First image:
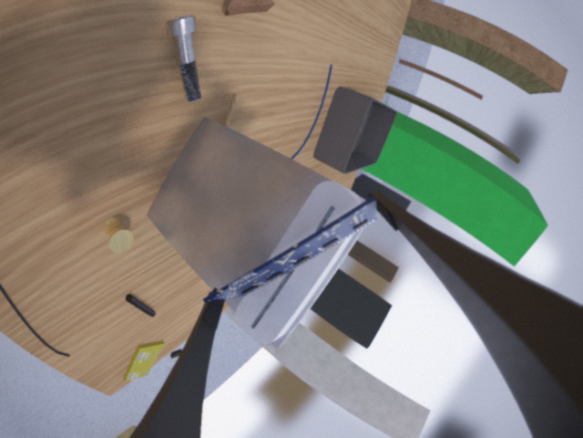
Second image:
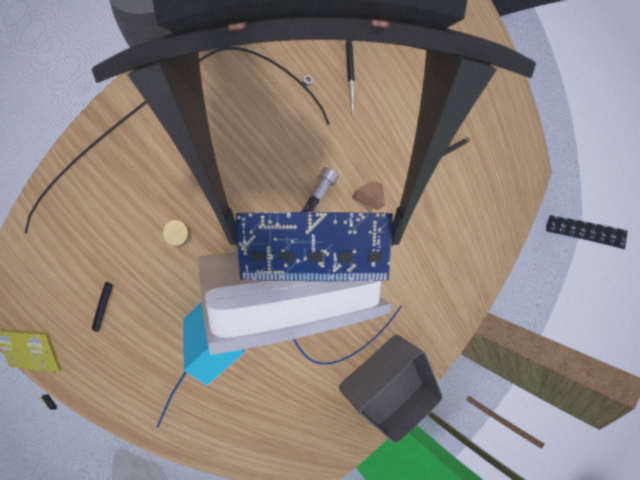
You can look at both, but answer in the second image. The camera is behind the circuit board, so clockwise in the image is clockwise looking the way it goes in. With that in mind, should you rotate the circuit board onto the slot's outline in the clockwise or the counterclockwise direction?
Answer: Rotate it in the counterclockwise direction.
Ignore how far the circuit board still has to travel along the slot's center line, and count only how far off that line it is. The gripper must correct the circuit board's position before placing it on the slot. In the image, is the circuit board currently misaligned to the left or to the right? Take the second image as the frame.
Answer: To the right
